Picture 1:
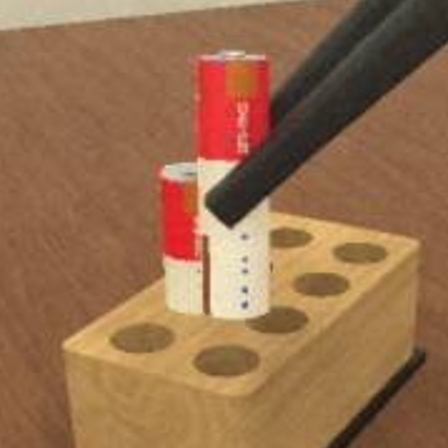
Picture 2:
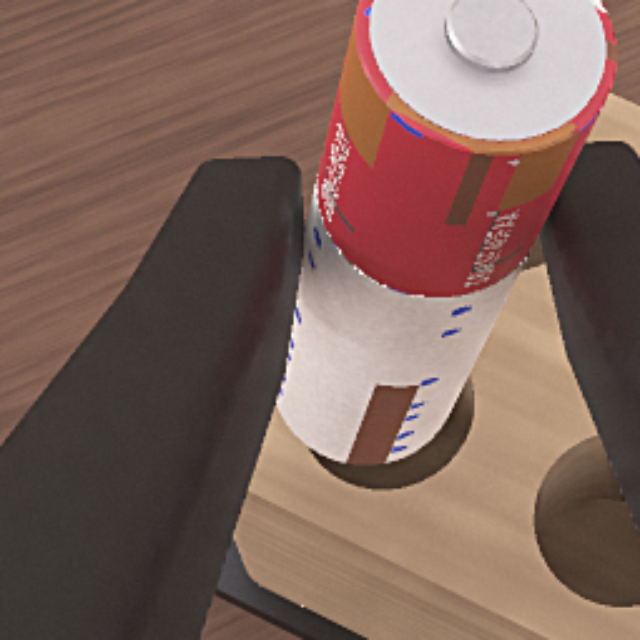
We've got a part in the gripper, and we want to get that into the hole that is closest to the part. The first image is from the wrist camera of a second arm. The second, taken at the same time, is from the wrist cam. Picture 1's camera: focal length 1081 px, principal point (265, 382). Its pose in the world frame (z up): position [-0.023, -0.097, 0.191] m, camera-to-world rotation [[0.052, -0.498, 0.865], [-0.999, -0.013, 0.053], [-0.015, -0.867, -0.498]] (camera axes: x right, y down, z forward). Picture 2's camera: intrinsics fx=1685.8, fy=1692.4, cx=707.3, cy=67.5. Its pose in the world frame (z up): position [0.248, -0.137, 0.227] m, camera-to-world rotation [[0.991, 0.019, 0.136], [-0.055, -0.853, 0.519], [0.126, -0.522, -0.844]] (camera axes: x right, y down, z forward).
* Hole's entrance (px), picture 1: (226, 360)
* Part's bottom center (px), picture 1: (235, 310)
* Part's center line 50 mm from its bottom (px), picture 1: (233, 119)
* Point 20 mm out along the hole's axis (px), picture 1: (224, 294)
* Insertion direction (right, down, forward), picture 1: [0.02, 0.87, 0.50]
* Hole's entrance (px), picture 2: (387, 404)
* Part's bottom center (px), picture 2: (365, 376)
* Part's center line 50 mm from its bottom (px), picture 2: (452, 138)
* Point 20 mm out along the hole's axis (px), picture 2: (380, 333)
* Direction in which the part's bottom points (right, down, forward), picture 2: [-0.30, 0.51, 0.81]
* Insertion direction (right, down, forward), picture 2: [-0.13, 0.52, 0.84]
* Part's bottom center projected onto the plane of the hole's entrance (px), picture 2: (372, 432)
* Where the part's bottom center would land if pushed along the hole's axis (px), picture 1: (237, 363)
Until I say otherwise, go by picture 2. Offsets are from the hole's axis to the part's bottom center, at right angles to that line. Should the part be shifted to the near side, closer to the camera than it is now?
No
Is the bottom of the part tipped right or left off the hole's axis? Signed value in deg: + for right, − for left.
-10
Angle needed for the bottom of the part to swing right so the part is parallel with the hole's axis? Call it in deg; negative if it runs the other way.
+10
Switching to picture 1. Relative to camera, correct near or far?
Far
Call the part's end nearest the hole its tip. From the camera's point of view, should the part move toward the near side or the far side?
Toward the far side.
